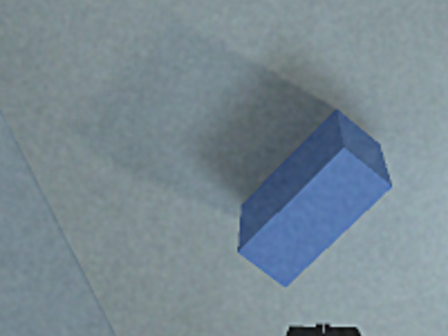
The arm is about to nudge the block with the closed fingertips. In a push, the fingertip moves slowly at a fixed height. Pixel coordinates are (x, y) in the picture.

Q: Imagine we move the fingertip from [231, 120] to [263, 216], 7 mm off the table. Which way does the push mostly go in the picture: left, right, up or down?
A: down

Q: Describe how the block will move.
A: It slides, and turns counterclockwise by about 30° (seen from above).
